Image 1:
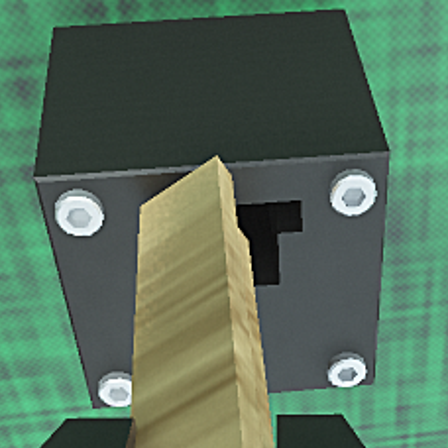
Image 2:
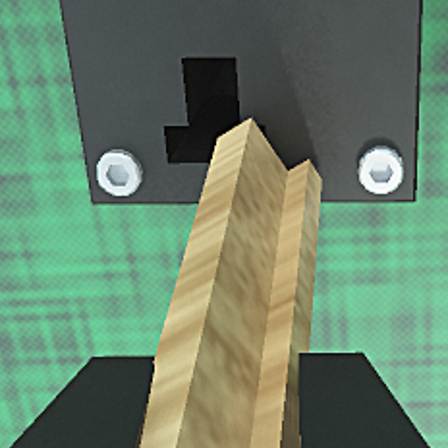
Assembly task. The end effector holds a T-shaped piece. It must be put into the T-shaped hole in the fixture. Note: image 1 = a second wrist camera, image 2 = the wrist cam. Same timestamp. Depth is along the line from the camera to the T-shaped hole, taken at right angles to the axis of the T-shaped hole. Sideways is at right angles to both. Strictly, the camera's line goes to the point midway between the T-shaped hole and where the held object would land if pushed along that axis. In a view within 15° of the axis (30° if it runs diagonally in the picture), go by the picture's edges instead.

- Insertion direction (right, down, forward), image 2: [0.05, -0.53, 0.84]
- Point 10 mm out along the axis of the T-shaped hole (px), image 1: [258, 287]
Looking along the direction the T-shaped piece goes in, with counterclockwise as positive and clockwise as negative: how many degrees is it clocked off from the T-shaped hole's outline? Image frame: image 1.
30°
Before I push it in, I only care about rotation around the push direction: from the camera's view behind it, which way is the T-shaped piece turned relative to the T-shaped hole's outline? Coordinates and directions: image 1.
Counterclockwise
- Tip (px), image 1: [205, 217]
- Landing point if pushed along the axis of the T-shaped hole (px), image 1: [204, 208]
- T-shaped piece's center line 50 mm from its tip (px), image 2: [221, 366]
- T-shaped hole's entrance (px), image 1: [253, 246]
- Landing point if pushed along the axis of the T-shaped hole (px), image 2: [261, 160]
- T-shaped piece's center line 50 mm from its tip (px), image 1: [218, 435]
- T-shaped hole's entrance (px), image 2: [213, 111]
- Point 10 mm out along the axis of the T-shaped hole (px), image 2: [203, 130]
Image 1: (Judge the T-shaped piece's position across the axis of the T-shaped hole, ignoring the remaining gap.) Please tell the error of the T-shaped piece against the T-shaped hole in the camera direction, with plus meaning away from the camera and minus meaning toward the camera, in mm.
-8 mm
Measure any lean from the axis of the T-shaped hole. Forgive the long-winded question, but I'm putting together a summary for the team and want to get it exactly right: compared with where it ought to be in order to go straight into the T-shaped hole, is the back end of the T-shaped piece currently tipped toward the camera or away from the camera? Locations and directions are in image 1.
Toward
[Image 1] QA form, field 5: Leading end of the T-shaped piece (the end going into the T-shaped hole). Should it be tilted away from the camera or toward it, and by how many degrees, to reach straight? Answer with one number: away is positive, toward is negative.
-7°
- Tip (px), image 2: [260, 164]
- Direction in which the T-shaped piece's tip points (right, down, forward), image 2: [0.04, -0.64, 0.77]
